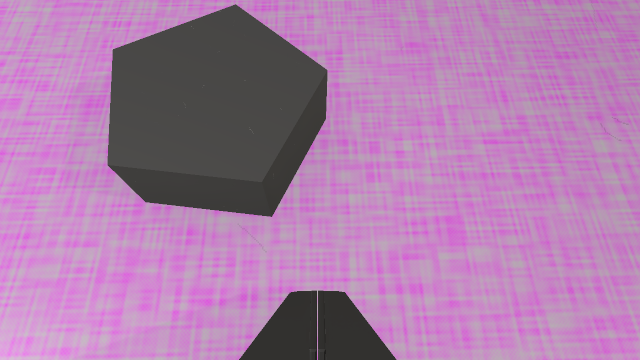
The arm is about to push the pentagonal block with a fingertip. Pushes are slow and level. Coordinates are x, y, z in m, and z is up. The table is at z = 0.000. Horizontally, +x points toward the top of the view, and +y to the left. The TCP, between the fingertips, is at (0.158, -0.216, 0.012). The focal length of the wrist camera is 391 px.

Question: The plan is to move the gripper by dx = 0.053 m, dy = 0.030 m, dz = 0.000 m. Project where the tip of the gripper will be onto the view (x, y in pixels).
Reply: (235, 144)

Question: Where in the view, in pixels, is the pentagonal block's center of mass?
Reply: (219, 113)

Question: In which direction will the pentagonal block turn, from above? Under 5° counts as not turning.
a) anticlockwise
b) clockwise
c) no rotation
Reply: c

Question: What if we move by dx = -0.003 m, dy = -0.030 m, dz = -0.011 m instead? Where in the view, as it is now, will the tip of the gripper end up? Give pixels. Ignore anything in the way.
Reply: (409, 312)
